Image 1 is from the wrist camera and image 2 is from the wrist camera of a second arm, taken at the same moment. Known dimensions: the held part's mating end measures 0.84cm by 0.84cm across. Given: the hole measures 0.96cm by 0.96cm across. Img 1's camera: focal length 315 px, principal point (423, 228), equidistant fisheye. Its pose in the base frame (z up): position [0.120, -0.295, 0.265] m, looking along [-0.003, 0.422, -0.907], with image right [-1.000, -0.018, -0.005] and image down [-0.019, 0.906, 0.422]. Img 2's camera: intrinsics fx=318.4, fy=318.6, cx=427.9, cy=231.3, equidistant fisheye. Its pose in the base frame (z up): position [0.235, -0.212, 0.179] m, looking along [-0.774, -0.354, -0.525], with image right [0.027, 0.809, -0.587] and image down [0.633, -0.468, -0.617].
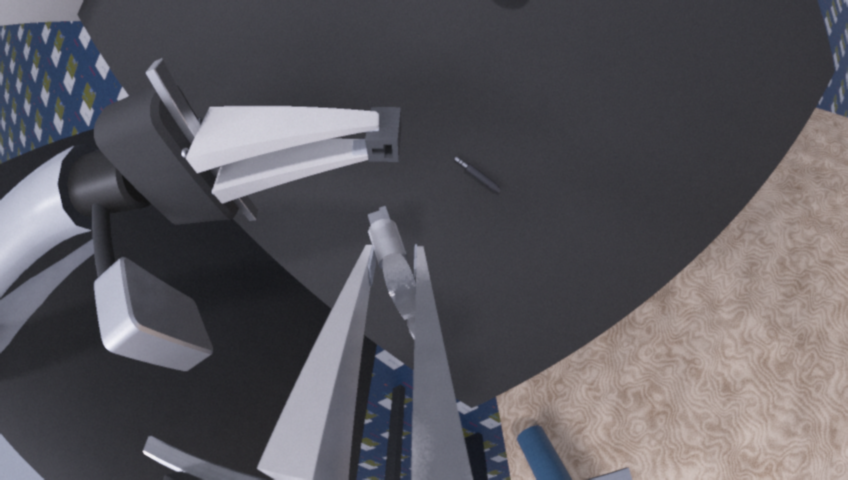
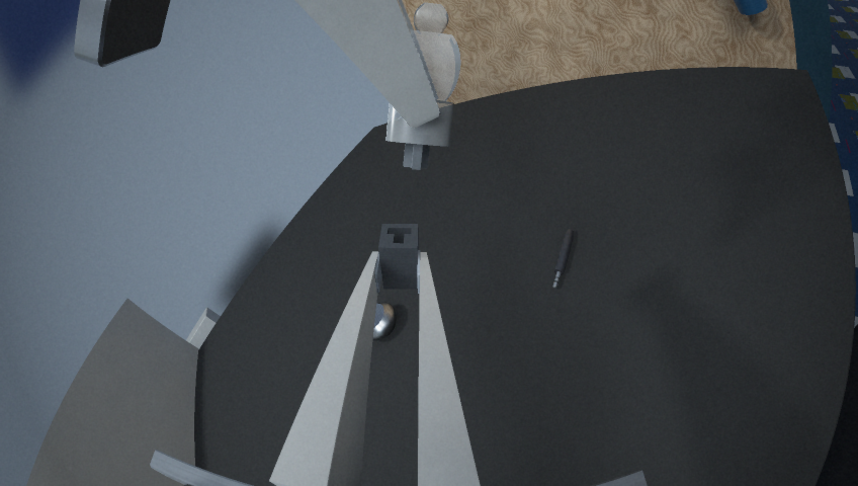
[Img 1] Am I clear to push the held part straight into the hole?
No. Tilt the held part's tail end 21° left and 2° toward the camera, pivoting on its tip. Roll it 3° clockwise, as seen from its tail end. Move the held part 0.9 mm left and 6.8 mm toward the camera. Then slide it straight in.
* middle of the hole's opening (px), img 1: (382, 151)
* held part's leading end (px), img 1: (377, 212)
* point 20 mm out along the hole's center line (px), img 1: (378, 185)
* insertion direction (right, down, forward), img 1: [0.02, -0.88, 0.48]
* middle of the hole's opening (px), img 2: (399, 235)
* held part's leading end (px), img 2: (415, 168)
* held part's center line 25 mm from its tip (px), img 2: (422, 95)
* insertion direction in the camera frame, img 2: [-0.01, 0.77, 0.63]
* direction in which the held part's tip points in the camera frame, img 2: [-0.10, 0.94, 0.31]
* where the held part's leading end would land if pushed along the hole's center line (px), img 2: (416, 235)
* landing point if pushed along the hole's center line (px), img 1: (383, 160)
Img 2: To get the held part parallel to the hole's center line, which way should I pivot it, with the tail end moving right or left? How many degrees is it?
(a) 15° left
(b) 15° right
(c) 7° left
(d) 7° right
c
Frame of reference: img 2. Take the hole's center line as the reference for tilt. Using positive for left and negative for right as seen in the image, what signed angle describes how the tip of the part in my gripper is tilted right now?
7°
